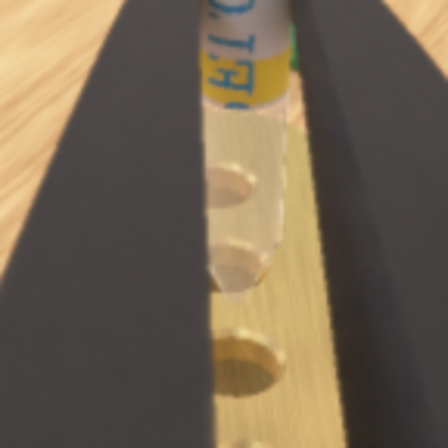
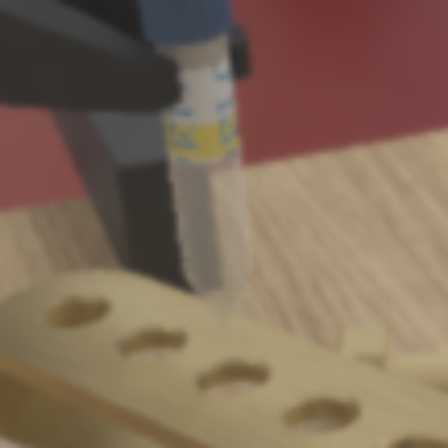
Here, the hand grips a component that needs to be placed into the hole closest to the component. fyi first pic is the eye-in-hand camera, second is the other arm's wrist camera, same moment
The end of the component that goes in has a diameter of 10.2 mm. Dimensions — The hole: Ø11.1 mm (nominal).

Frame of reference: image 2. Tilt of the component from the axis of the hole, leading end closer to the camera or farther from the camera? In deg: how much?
0°
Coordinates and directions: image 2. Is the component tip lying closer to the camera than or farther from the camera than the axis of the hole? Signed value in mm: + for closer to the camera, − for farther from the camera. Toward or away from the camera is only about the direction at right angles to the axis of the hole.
0.0
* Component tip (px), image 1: [235, 297]
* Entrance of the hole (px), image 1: [234, 361]
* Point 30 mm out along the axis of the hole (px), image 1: [239, 149]
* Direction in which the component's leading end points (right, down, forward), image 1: [0.00, 0.91, 0.41]
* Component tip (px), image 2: [225, 321]
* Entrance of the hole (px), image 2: [232, 376]
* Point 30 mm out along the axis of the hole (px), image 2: [210, 200]
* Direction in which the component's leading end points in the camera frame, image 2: [0.08, 0.84, 0.54]
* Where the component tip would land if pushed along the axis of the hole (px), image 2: [232, 376]
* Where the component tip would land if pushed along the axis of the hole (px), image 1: [234, 361]
